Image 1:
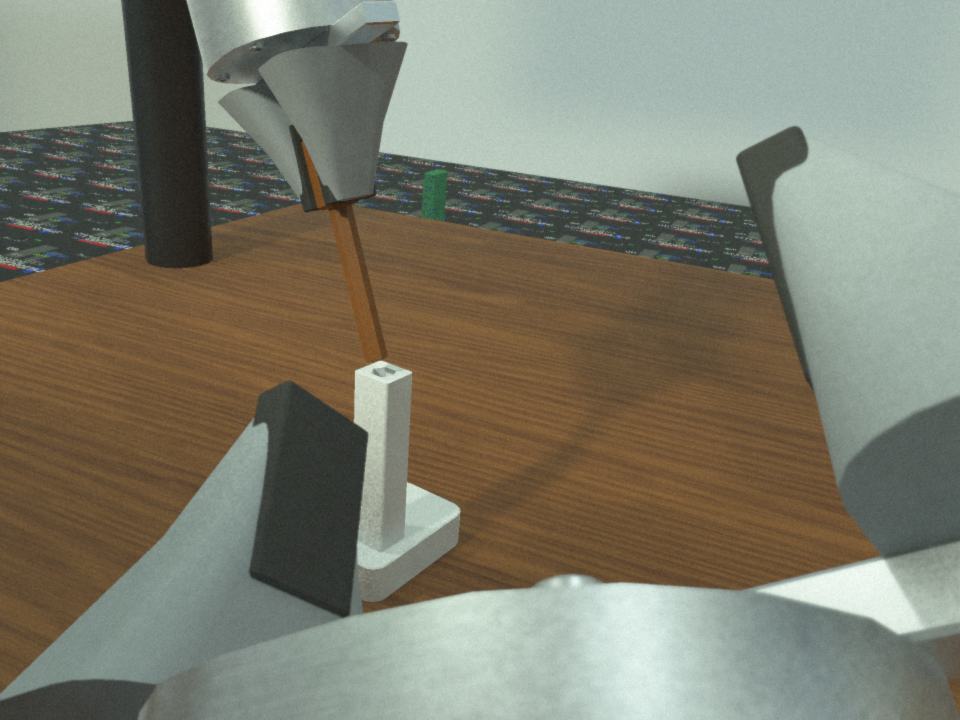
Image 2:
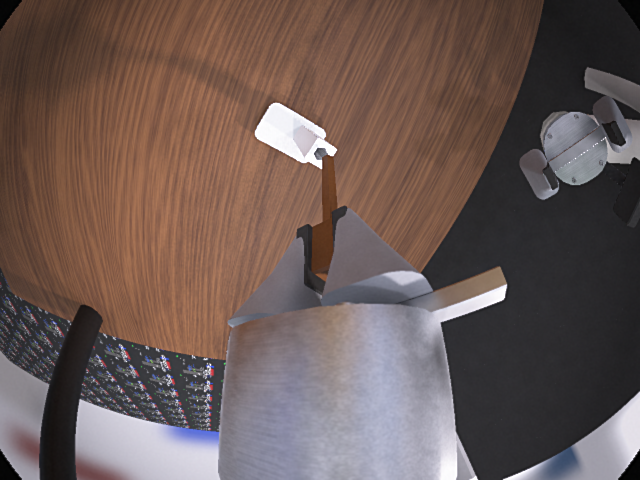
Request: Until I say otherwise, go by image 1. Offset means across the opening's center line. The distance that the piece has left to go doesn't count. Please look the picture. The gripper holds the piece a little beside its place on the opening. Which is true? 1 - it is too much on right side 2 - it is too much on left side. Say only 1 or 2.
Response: 2
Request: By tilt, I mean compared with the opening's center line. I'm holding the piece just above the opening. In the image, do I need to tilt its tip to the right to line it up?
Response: No
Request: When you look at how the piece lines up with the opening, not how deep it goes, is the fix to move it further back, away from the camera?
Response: Yes
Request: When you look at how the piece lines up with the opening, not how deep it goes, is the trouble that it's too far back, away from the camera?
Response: No
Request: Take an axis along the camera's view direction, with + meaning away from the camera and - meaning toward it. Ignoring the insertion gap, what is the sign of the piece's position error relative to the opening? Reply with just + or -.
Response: -
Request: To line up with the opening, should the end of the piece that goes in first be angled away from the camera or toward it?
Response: away
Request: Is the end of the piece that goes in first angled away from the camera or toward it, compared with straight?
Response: toward
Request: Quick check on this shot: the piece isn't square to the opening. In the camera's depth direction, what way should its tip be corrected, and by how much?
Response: Away from the camera, 14°
